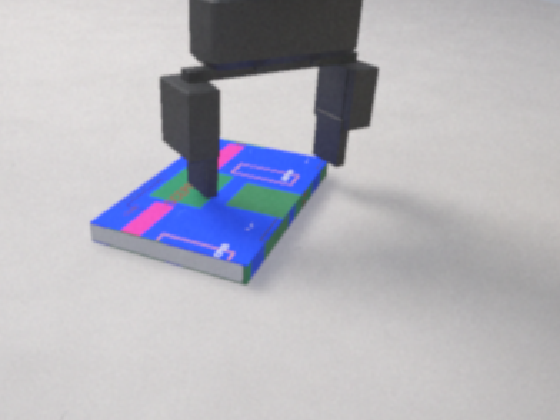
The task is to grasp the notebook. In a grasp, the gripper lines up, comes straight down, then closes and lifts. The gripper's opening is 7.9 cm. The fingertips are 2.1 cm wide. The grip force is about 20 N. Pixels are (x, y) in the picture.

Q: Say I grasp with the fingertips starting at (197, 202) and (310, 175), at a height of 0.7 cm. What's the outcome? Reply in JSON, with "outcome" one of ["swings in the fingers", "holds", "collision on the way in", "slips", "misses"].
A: {"outcome": "collision on the way in"}
